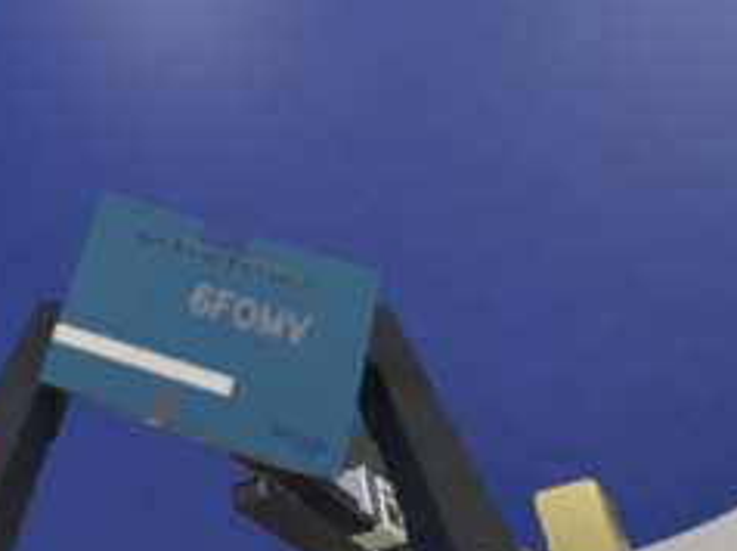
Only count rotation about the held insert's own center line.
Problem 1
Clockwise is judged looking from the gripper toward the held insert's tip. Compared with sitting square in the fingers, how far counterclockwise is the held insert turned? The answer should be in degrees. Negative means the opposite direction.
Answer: -16
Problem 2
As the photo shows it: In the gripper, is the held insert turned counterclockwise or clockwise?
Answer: Clockwise
